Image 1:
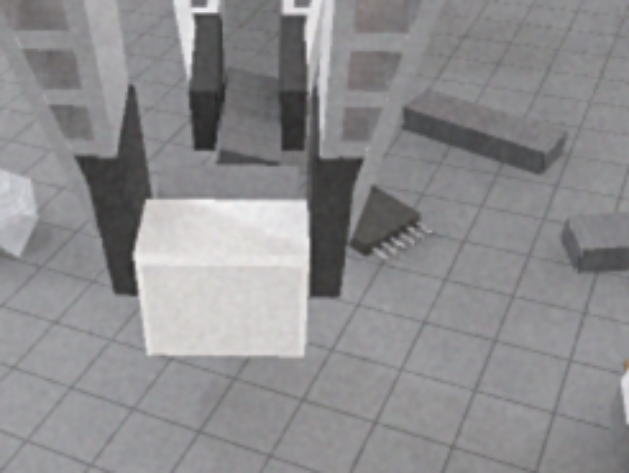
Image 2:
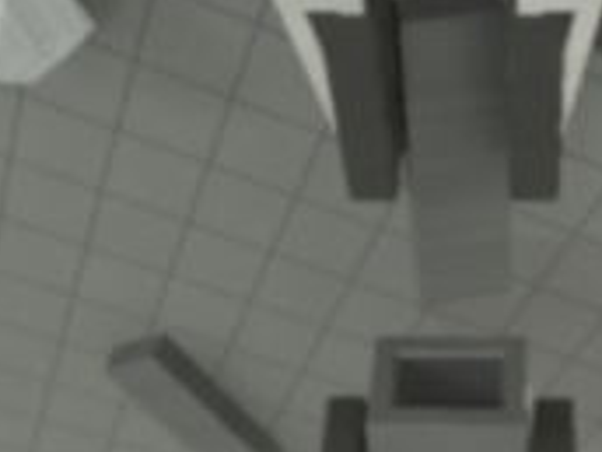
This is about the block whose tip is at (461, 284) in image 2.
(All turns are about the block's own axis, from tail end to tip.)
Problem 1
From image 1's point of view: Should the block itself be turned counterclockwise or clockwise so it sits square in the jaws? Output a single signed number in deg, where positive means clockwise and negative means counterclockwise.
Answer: -13.8

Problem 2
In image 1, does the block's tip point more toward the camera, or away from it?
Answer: toward
